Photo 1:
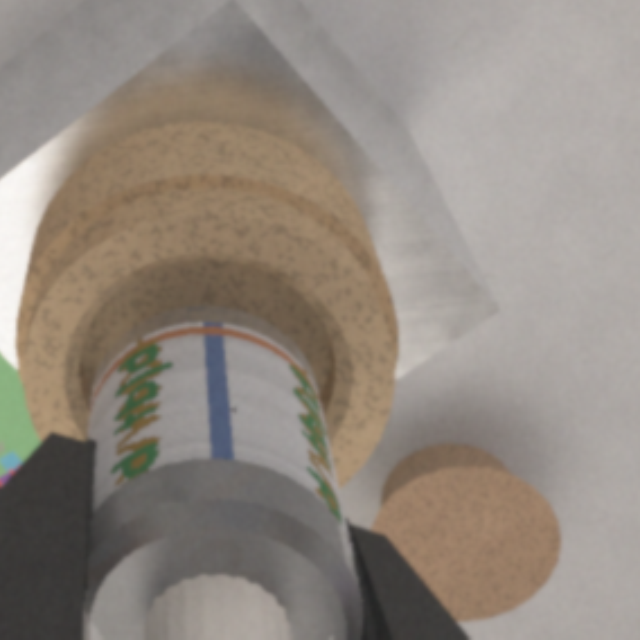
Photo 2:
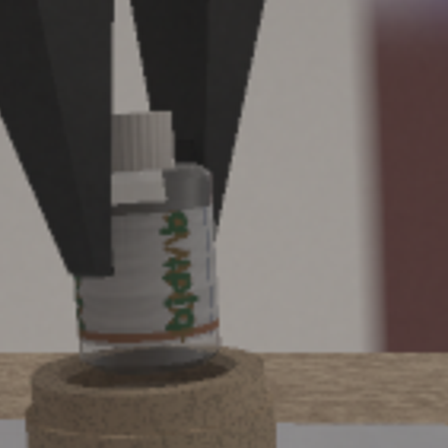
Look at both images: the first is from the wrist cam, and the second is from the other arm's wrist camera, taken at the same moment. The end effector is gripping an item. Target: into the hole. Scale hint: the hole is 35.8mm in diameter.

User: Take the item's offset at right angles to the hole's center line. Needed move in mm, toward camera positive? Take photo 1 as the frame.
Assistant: 1.2 mm
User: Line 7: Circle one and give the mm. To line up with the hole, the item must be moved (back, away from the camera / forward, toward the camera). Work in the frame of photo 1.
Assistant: Forward, toward the camera, 1.2 mm
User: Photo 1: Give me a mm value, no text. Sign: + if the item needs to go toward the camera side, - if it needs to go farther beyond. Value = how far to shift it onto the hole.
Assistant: 1.2
